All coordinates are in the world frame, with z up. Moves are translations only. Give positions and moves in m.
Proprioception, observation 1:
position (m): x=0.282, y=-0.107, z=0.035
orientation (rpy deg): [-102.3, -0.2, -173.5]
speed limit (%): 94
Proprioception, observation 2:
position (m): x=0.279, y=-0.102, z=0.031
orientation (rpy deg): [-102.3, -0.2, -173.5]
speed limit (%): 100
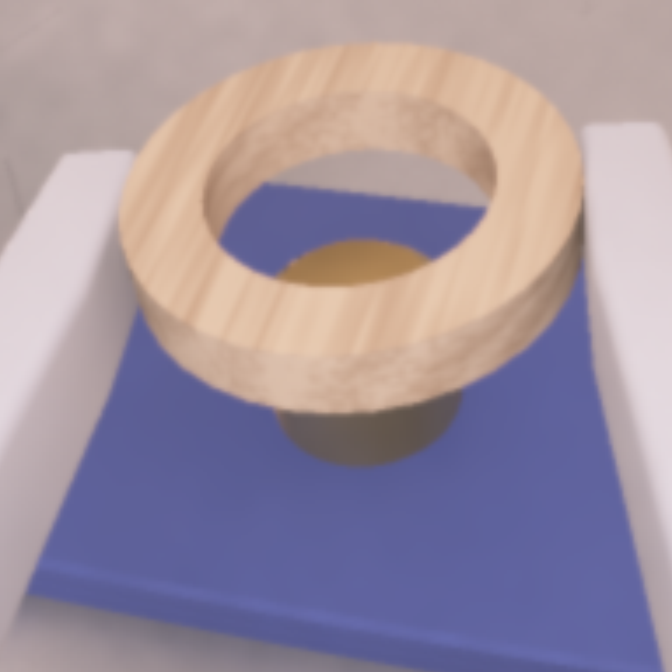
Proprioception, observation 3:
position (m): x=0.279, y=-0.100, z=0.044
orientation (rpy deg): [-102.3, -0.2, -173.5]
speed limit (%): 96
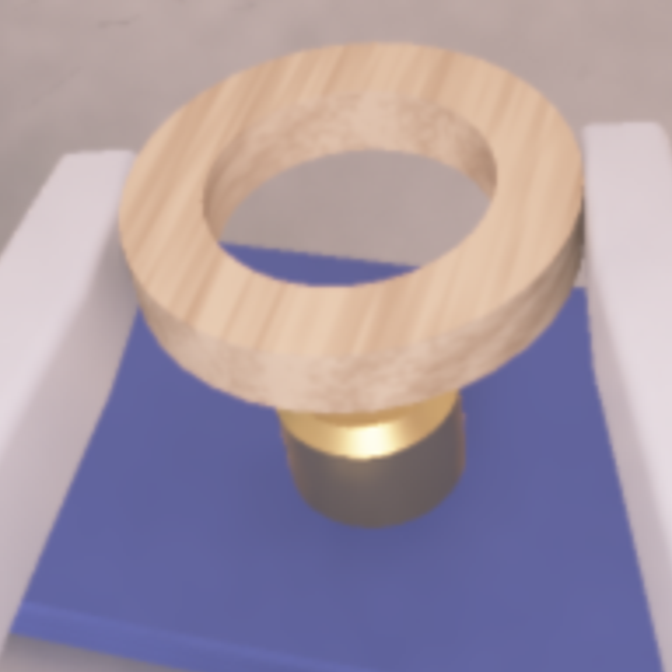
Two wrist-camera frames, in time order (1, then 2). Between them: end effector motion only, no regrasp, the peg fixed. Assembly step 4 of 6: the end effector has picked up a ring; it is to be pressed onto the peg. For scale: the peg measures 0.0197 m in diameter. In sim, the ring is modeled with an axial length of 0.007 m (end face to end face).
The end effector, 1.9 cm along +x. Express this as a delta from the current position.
x=0.019, y=0.000, z=0.000
